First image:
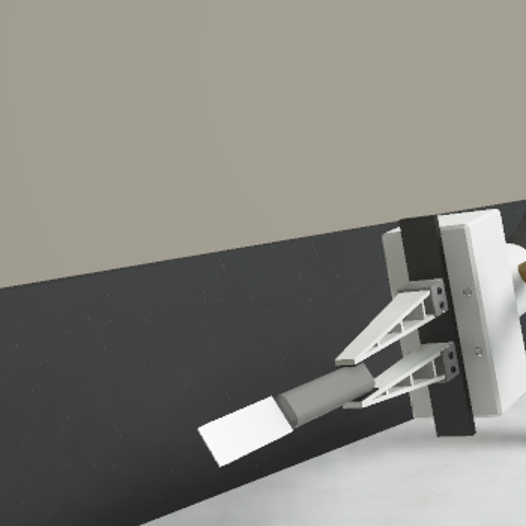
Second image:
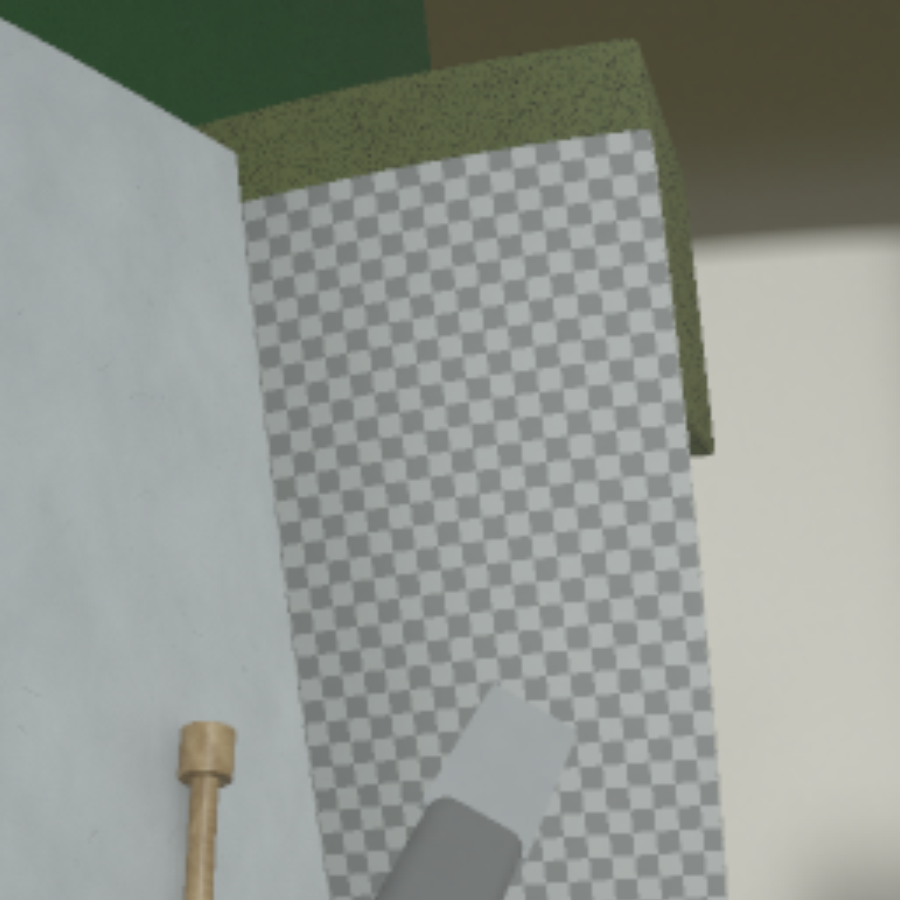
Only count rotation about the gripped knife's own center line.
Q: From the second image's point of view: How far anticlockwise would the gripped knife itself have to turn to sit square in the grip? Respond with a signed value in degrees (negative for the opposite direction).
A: 31

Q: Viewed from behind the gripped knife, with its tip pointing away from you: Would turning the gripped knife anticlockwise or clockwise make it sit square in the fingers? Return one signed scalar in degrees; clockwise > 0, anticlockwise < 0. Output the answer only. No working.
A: -31

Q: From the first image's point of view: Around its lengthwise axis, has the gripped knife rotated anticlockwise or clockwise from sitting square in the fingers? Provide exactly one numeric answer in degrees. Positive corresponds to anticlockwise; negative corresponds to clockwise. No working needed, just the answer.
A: 31

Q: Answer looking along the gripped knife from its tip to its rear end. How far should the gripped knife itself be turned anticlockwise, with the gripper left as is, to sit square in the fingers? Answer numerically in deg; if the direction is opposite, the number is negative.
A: -31
